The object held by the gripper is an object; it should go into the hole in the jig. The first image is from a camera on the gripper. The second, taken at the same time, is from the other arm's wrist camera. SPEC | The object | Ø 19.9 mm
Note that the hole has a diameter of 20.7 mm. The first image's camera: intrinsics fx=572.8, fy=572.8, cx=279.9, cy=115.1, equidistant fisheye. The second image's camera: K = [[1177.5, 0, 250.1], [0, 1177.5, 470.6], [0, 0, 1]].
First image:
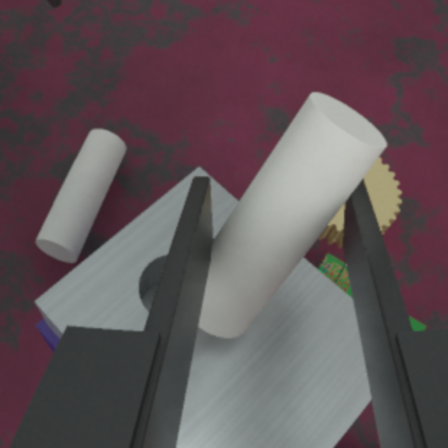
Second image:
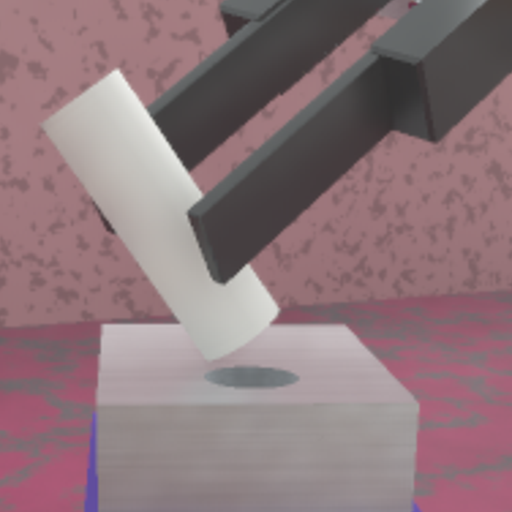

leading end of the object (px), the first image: (213, 308)
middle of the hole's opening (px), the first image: (176, 288)
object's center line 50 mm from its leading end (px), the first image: (321, 159)
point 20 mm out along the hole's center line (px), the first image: (179, 260)
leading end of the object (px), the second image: (241, 333)
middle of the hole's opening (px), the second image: (251, 377)
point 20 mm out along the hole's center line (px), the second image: (253, 284)
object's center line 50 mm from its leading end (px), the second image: (110, 142)
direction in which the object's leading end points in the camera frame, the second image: [0.55, 0.77, 0.32]
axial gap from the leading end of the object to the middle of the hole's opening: 7.1 mm
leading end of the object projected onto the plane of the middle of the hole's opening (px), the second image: (241, 364)
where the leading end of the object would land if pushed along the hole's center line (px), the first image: (211, 316)

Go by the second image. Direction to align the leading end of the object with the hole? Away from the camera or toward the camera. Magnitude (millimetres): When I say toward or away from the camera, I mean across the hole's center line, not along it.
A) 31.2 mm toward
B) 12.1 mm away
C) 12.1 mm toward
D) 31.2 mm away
C

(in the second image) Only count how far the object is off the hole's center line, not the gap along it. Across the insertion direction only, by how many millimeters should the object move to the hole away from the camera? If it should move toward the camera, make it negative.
-12.1 mm

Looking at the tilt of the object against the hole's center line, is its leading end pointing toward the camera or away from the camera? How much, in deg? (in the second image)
away, 5°

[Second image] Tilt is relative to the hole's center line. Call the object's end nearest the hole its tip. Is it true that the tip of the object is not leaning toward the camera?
Yes

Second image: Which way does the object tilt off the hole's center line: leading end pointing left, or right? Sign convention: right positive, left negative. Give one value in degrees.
35

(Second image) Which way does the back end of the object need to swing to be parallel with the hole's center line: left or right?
right
